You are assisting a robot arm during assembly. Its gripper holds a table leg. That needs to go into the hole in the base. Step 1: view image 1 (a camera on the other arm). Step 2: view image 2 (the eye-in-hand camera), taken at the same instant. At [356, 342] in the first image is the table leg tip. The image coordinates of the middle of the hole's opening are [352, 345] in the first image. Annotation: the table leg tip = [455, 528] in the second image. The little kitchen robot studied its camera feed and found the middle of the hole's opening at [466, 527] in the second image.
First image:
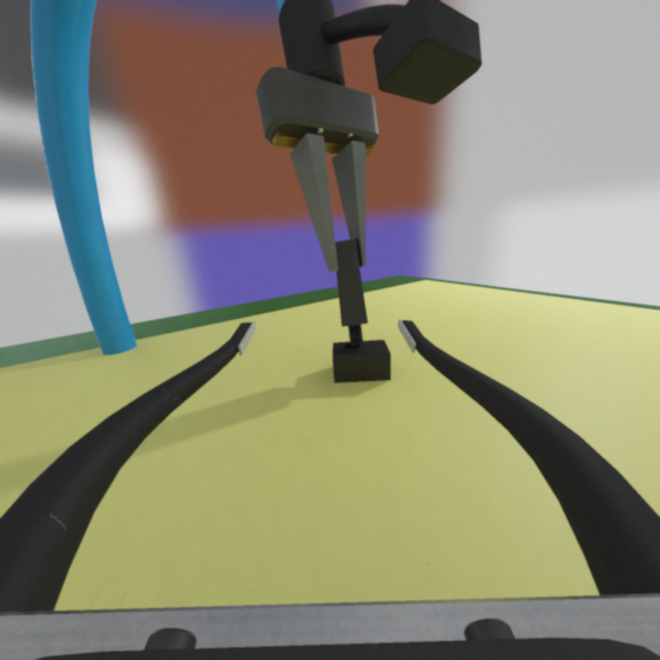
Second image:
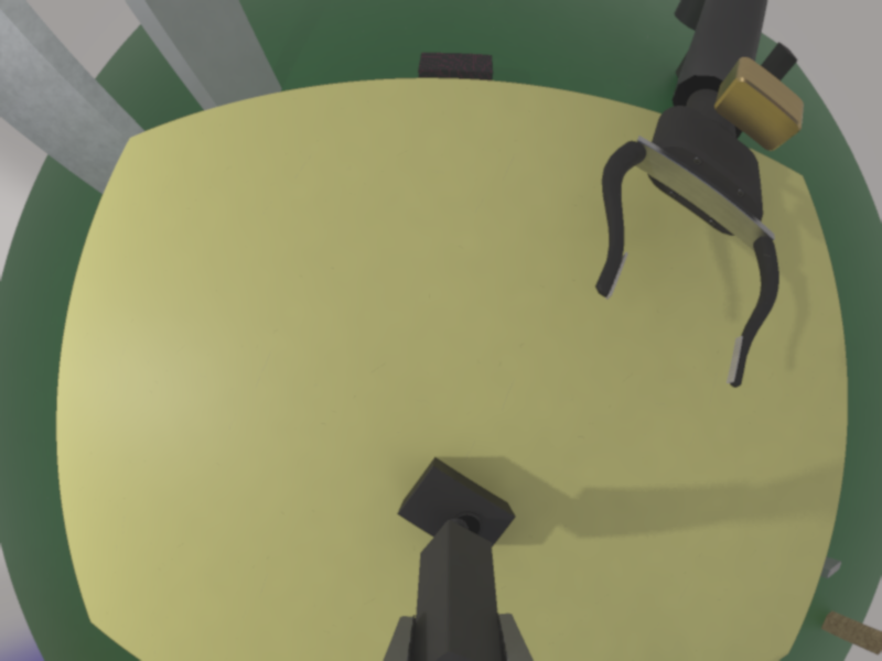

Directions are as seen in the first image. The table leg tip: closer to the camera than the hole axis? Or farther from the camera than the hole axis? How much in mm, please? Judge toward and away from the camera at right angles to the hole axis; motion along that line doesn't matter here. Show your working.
The first image: tip at [356, 342], hole at [352, 345]
The second image: tip at [455, 528], hole at [466, 527]
Let g be the gap along the axis, d the offset away from the first image's camera, and s the offset to the right in the first image
s ≈ 5.1 mm
In the first image it looks 2.8 mm out along the axis: 0.91 g + 0.41 d = 2.8
In the second image it looks -6.6 mm across the axis (right is positive): -0.71 d - 0.71 s = -6.6
Solving: g = 1.2 mm, d = 4.2 mm
=> farther, 4.2 mm

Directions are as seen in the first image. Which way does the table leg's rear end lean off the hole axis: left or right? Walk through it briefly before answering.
Tip at [356, 342]
50 mm back along its center line: [351, 298]
If it were straight, that would be at [354, 299]
The difference has a component of 3.5 px left
At about 0.94 px/mm, that's 3.5 / 0.94 = 3.7 mm
Its rear end leans asin(3.7 / 50) = 4° that way, so its tip points right
=> left

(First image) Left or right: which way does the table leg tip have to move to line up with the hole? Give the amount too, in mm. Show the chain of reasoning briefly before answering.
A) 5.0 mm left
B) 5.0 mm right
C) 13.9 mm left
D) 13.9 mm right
Tip at [356, 342], hole at [352, 345]
Gap along the axis ≈ 1.2 mm
Pushed straight in, it lands at [356, 343]
Its miss has a component of 4.5 px right
Scale that way ≈ 0.9 px/mm
Offset = 4.5 / 0.9 = 5.0 mm
=> A

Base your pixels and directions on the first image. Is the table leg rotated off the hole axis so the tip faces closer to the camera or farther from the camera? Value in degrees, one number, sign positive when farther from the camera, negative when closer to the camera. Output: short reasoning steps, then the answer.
If it were straight, the table leg would be seen about 67° from end-on
It's seen about 73° from end-on
Its rear end leans 73 - 67 = 6° farther from the camera, so its tip points closer to the camera
=> -6
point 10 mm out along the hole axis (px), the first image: [351, 337]
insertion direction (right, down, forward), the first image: [0.07, 0.94, 0.32]
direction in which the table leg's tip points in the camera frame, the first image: [0.14, 0.97, 0.20]
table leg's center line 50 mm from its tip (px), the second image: [456, 578]
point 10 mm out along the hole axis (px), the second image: [467, 533]
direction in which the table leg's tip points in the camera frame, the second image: [0.03, 0.06, 1.00]
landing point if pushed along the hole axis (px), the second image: [455, 528]
